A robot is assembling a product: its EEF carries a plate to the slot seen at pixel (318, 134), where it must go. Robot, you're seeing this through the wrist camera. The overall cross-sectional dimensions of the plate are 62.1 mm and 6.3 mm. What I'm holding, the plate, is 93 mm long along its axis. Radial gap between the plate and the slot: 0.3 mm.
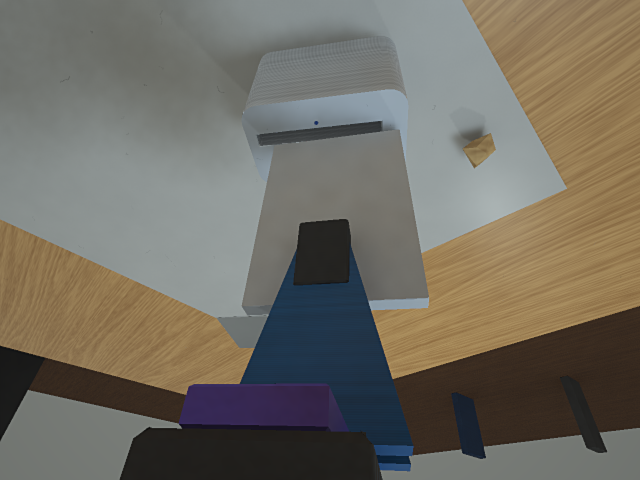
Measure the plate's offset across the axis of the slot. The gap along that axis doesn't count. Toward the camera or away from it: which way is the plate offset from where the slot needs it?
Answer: Away
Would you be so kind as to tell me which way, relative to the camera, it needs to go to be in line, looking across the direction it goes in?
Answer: Toward the camera
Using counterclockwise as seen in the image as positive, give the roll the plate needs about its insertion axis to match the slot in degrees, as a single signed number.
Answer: -2
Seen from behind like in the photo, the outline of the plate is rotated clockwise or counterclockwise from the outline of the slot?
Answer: counterclockwise
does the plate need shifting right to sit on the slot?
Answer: no
